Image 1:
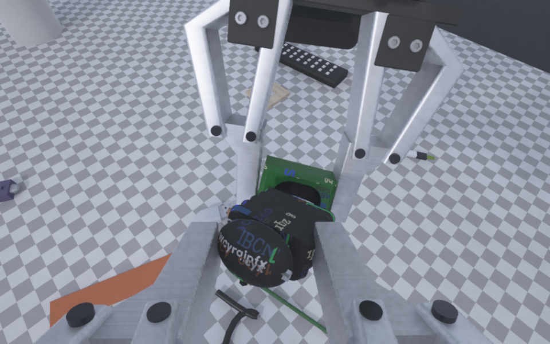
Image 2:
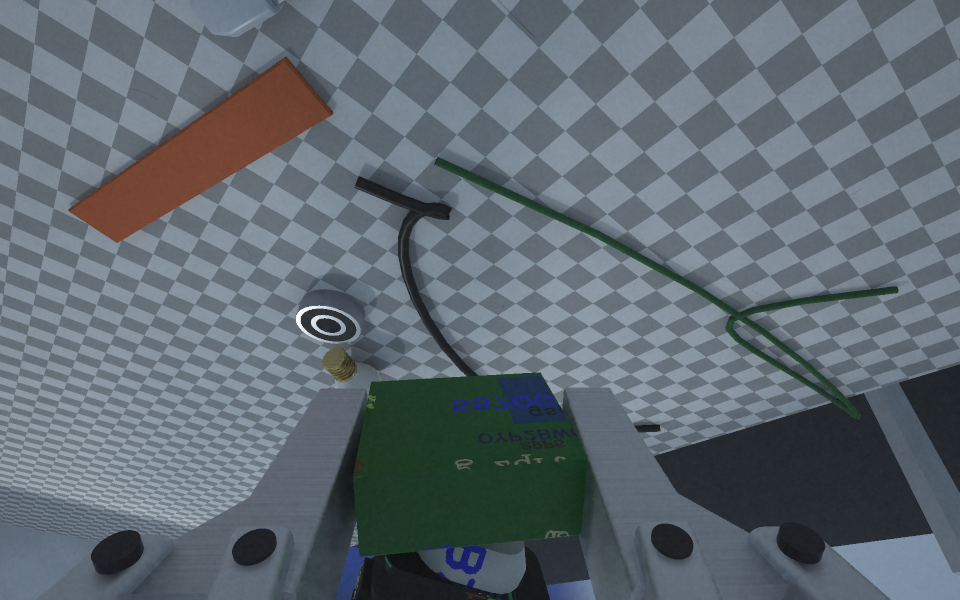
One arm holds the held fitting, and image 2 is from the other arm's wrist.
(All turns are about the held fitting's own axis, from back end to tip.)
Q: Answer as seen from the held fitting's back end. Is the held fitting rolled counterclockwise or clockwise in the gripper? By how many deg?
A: clockwise, 13.8°

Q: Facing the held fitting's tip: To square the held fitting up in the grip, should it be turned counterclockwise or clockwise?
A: clockwise

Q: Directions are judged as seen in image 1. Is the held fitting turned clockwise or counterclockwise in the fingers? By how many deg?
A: clockwise, 13.8°

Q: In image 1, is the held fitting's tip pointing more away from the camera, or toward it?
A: away
